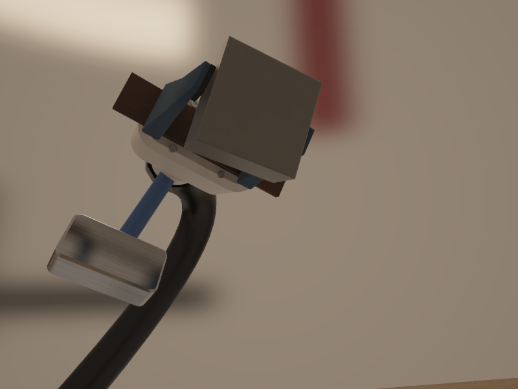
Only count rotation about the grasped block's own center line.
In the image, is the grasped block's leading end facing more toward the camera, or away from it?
Toward
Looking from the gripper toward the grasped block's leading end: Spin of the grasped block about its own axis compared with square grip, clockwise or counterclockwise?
Clockwise
